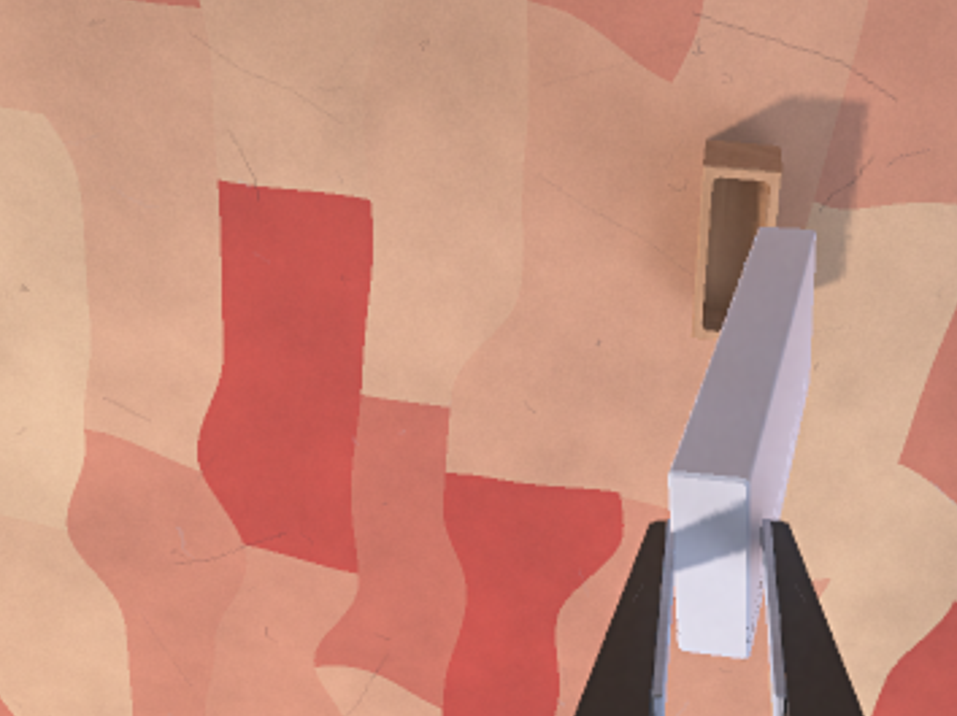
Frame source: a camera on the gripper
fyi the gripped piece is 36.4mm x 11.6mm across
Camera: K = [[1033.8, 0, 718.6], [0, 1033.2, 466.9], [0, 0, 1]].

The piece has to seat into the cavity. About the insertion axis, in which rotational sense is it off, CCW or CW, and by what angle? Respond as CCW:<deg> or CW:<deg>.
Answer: CCW:5
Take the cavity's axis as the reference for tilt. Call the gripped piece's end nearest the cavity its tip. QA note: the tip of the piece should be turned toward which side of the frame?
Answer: Left
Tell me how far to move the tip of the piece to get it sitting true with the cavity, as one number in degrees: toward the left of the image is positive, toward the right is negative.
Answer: 10°
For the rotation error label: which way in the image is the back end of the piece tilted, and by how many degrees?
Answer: Left, 10°
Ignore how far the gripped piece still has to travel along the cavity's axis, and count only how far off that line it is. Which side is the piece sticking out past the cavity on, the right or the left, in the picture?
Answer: right
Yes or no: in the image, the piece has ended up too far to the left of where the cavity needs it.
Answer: No
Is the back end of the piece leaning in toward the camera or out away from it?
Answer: away
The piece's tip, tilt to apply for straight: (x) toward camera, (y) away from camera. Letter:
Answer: y
